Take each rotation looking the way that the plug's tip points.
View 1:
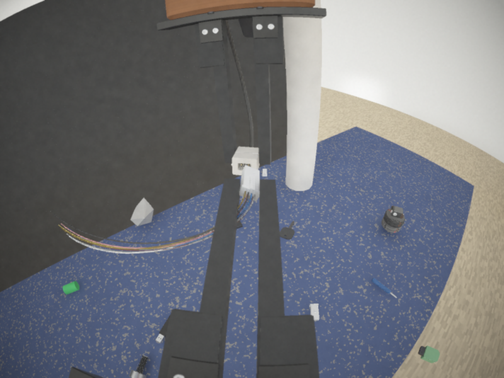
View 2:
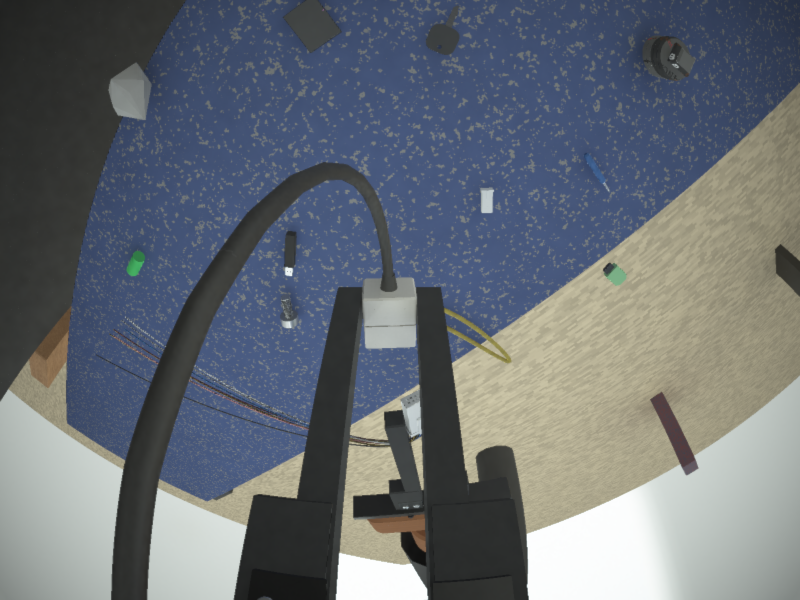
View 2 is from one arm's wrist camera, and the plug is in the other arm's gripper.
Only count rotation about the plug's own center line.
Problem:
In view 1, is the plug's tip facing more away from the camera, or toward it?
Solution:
Away
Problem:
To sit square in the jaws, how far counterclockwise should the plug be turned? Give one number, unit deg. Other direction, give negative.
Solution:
24
